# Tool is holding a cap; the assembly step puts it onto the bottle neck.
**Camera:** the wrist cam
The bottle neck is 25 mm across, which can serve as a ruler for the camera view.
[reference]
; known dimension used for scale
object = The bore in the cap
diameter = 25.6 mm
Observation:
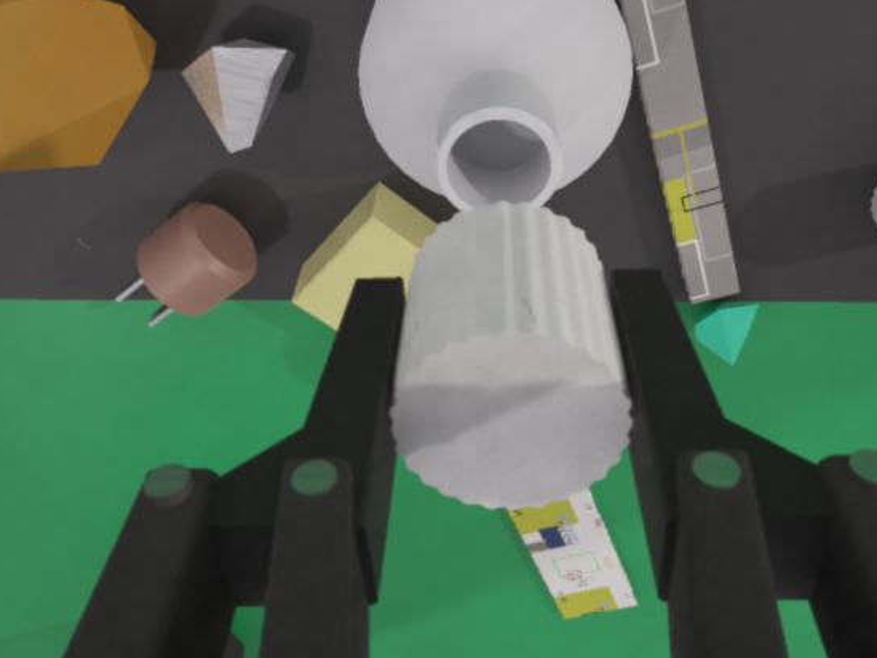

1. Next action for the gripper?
Swing the cap's back end 2° away from the camera, pivoting on its leading end. Shift the cap 1 mm away from the camera. Then push it straight on.
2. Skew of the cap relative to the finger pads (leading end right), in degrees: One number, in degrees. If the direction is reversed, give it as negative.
0
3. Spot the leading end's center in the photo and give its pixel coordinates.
(506,286)
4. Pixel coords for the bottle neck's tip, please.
(498,167)
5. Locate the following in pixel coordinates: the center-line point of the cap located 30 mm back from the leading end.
(510,422)
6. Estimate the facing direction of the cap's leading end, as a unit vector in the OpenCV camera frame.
[0.03, -0.56, 0.83]
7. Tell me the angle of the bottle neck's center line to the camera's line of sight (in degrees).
28°
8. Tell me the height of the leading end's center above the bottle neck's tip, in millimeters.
41 mm
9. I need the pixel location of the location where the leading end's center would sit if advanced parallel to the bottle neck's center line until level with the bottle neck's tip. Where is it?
(500,163)
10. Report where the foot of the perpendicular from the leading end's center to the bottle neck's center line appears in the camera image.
(503,292)
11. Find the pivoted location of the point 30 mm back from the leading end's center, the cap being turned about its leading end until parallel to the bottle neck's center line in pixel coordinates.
(512,428)
